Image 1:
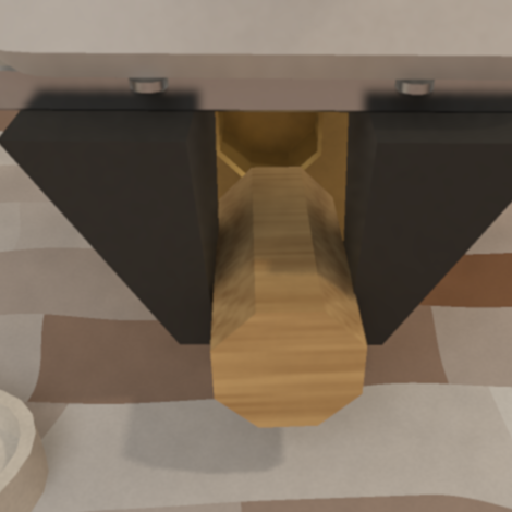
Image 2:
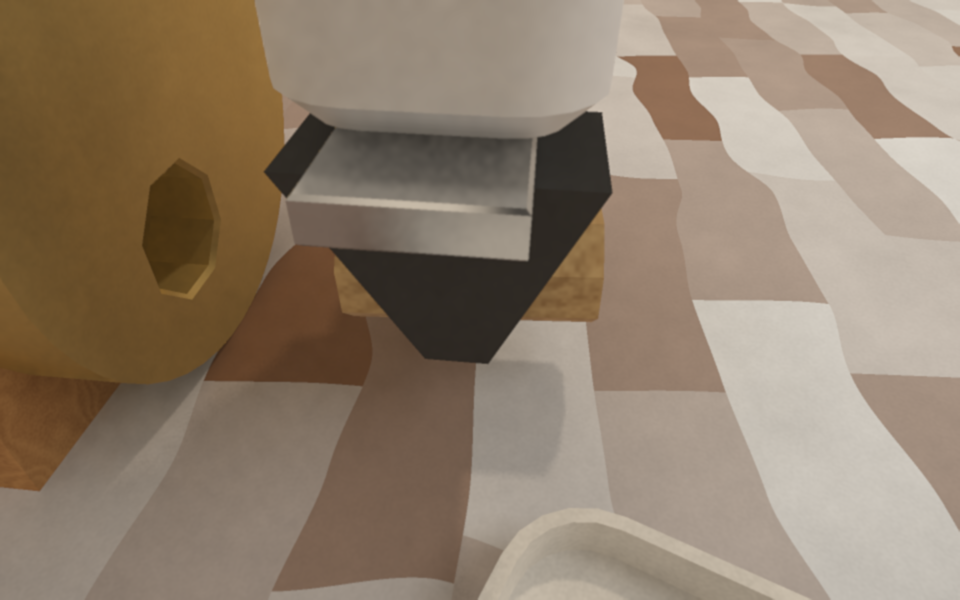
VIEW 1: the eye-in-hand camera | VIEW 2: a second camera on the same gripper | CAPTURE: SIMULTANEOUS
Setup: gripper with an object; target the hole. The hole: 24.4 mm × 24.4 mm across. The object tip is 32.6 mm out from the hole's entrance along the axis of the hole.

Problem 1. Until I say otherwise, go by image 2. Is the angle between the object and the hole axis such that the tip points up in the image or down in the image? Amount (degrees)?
3 deg down

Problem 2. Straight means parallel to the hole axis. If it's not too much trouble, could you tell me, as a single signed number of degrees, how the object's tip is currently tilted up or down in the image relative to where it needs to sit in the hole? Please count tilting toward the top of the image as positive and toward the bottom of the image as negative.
-3°

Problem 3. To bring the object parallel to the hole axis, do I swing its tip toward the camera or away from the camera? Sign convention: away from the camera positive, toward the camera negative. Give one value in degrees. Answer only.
1

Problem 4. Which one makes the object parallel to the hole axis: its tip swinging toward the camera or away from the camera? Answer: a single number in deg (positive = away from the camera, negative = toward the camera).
1

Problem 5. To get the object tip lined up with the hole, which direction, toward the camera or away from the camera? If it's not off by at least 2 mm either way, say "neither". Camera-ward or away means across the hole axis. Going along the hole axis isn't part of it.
toward
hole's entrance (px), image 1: (268,133)
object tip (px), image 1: (276,219)
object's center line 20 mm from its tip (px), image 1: (280,270)
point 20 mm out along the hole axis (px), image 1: (267,170)
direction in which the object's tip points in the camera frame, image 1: [-0.05, -0.61, 0.79]
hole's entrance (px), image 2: (185,231)
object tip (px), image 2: (351,256)
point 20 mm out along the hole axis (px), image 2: (282,237)
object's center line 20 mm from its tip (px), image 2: (449,258)
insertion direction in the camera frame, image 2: [-0.99, -0.07, 0.08]
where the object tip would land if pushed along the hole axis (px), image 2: (197,245)
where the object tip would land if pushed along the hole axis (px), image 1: (277,152)
